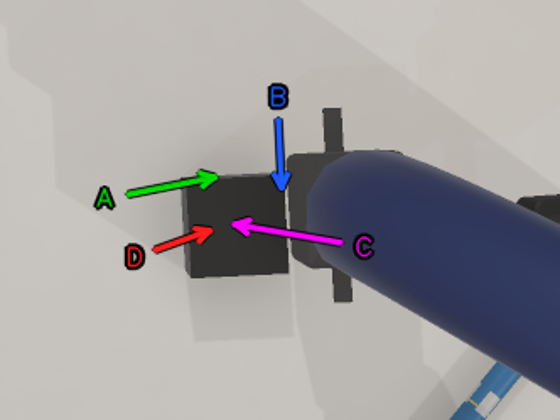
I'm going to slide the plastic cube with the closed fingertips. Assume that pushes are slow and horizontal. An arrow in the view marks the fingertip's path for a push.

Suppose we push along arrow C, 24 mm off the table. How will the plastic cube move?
It slides along with almost no turn.

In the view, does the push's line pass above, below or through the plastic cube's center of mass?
Through it

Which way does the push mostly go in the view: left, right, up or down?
left
